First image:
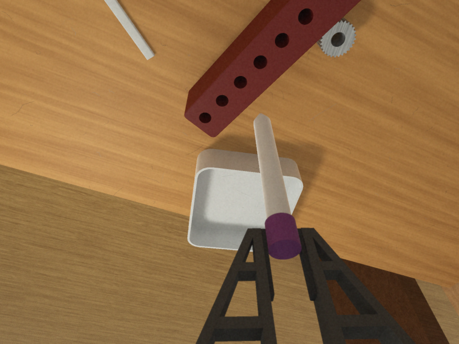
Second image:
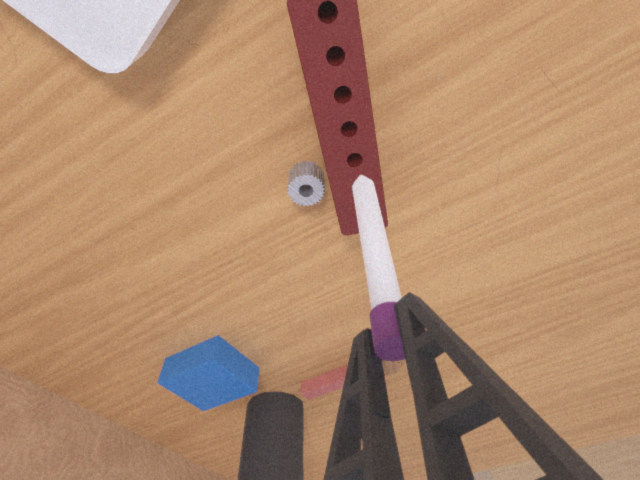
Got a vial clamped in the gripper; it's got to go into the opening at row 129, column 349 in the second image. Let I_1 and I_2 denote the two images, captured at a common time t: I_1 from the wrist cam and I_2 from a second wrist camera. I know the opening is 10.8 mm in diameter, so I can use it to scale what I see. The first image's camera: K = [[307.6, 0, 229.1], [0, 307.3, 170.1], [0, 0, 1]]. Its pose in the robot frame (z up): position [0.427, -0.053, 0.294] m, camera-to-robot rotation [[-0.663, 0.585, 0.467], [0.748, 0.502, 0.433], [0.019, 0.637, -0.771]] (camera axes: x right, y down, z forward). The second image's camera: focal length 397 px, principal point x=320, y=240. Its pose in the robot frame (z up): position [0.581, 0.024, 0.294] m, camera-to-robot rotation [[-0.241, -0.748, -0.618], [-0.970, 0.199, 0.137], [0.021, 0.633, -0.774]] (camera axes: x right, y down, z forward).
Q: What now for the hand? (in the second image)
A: Move the vial 1.6 mm left and 8.1 mm farther from the camera. Then slide it straight in.
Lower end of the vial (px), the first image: x=260, y=115
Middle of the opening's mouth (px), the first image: x=260, y=62
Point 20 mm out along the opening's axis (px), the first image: x=263, y=72
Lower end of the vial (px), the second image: x=361, y=177
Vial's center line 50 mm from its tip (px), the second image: x=374, y=244
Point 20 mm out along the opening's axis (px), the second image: x=351, y=143
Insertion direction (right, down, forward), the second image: [-0.02, -0.63, 0.77]
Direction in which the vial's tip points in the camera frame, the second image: [-0.02, -0.63, 0.78]
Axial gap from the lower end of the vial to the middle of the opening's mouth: 73.8 mm
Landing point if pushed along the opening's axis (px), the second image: x=349, y=116
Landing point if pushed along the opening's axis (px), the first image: x=251, y=68
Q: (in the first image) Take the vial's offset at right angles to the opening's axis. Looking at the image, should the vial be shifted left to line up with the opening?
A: No
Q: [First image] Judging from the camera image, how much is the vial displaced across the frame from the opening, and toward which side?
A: 7.7 mm toward the left
